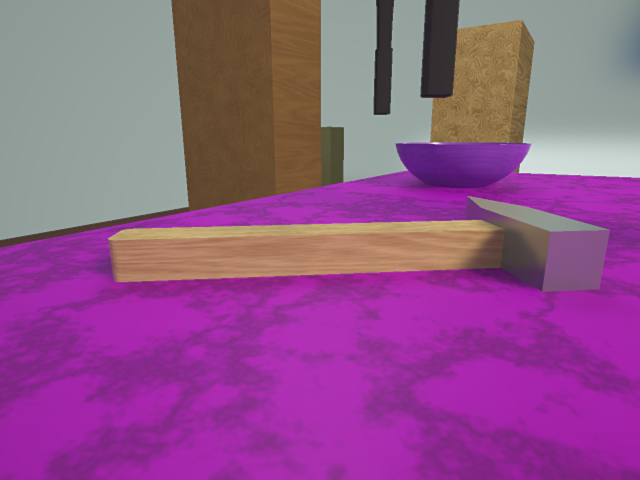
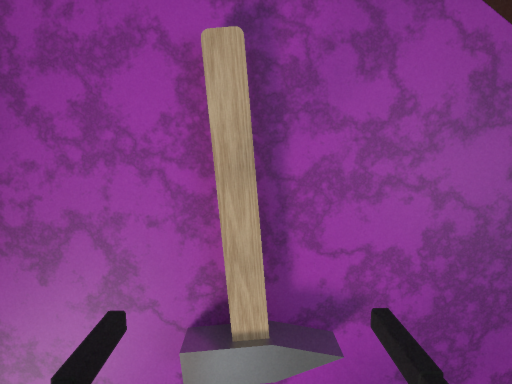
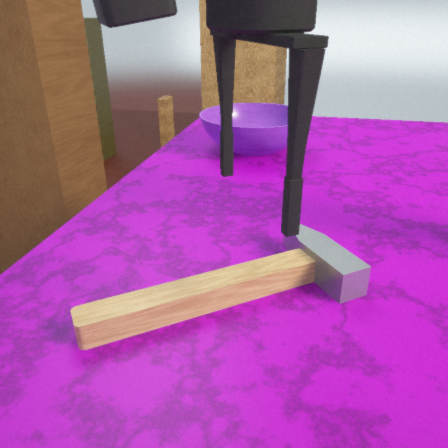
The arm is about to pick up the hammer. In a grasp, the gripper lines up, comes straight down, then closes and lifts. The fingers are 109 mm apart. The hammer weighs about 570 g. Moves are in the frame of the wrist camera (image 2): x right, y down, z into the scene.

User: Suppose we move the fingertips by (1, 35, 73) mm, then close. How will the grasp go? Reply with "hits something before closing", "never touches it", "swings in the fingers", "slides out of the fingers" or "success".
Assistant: success
